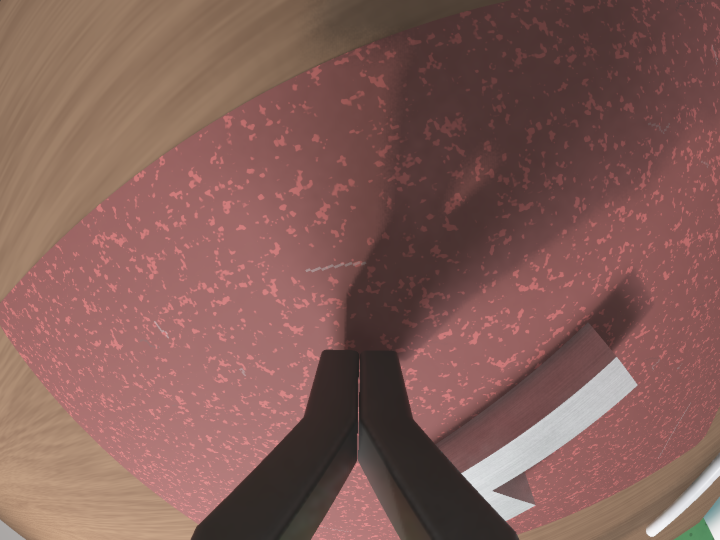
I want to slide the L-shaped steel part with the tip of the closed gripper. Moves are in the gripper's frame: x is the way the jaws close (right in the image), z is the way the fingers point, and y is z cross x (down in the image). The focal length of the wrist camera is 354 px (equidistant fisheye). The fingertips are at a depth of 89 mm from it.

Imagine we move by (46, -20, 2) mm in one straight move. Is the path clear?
Yes

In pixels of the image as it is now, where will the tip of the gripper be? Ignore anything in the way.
(544, 314)

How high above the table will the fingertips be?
9 mm
